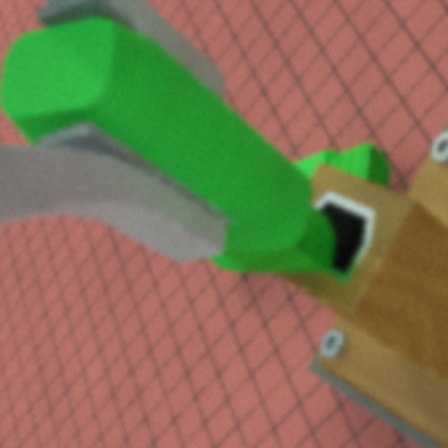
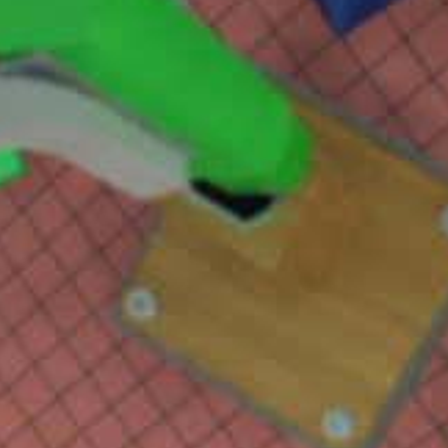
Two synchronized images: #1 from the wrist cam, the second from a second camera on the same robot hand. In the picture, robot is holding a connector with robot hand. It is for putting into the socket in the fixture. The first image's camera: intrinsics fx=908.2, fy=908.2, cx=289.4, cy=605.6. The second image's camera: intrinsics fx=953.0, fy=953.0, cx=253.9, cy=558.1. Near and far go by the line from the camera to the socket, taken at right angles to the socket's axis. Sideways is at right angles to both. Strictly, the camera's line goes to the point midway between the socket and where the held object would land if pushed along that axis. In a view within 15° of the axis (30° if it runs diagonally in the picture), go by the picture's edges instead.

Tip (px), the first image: [295, 246]
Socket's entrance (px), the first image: [333, 235]
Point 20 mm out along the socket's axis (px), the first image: [245, 170]
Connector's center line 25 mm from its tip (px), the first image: [204, 179]
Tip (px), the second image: [264, 165]
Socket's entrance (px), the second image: [232, 180]
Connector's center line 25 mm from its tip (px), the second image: [177, 103]
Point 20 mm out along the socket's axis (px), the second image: [189, 152]
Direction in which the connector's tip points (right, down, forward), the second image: [0.47, -0.04, 0.88]
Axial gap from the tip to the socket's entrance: 2.1 mm
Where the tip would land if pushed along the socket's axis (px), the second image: [268, 168]
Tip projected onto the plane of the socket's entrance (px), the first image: [304, 252]

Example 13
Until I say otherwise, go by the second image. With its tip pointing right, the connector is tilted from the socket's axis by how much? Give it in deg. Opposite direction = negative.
12

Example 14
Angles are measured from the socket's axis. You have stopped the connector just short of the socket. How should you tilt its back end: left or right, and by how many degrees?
Right, 12°

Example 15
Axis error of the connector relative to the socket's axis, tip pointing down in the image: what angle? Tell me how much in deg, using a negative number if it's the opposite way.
7

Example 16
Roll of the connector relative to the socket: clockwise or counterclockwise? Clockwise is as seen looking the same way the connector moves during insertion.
Counterclockwise

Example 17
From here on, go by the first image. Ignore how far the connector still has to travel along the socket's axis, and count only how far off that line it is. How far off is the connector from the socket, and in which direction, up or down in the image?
4.8 mm down

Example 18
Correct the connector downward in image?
No
